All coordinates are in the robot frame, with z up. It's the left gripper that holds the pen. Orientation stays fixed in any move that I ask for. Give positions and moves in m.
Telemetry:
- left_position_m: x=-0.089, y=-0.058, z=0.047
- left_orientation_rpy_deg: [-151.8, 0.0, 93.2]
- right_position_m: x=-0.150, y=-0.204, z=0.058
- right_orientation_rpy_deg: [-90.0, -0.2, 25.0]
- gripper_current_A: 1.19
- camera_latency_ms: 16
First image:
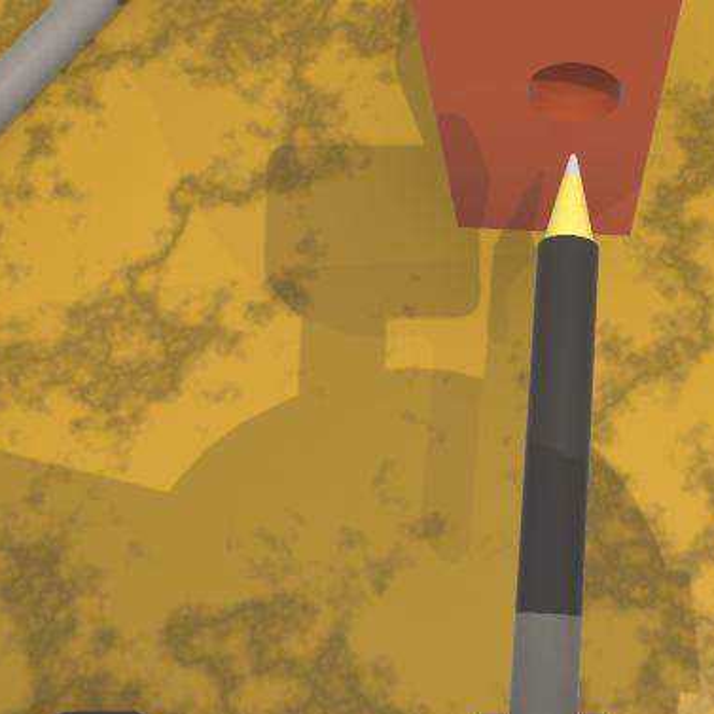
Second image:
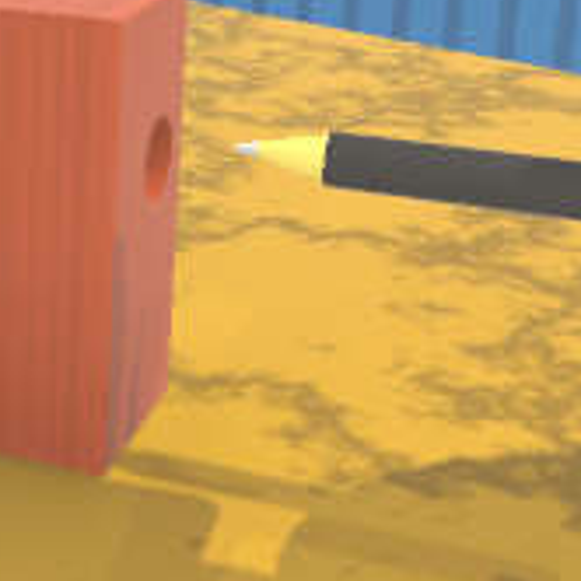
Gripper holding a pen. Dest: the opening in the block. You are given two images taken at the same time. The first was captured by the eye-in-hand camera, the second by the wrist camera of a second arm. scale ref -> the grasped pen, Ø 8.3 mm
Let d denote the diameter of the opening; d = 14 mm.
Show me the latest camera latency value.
16 ms
